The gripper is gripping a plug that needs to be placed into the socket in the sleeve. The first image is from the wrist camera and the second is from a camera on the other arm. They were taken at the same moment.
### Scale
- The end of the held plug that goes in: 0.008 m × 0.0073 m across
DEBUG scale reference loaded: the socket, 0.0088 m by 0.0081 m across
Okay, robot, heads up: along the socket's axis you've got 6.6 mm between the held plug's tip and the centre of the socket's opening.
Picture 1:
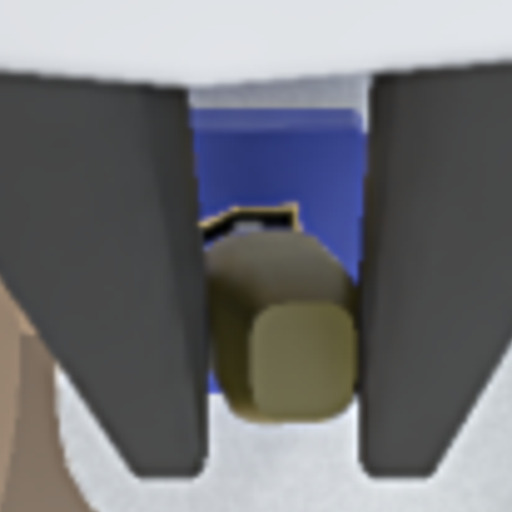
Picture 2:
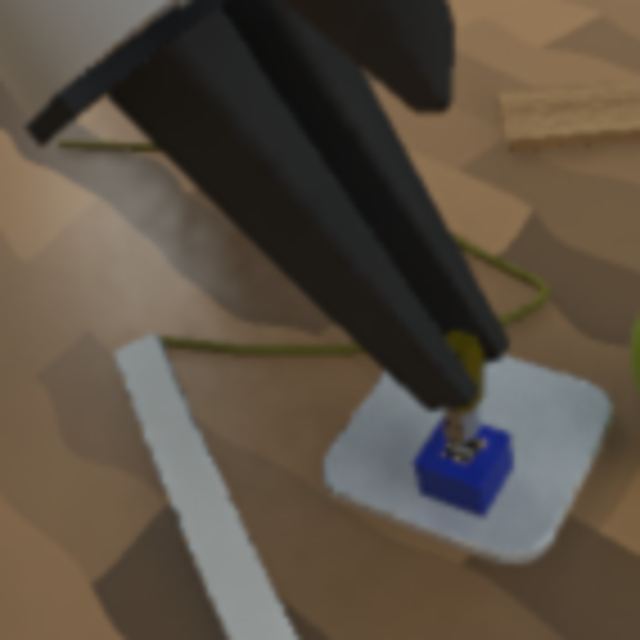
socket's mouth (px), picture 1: (249, 265)
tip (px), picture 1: (247, 280)
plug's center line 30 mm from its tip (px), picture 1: (300, 358)
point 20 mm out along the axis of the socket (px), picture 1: (242, 312)
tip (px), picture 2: (460, 432)
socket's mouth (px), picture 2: (462, 447)
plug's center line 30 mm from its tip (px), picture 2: (459, 345)
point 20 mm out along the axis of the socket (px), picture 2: (456, 400)
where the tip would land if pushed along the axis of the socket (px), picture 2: (462, 448)
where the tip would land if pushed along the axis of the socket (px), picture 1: (249, 266)
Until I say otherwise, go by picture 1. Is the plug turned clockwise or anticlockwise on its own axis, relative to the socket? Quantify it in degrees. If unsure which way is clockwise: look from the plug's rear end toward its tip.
clockwise, 0.8°
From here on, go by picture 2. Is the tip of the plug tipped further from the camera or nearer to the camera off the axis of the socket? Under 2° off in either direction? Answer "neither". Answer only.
nearer
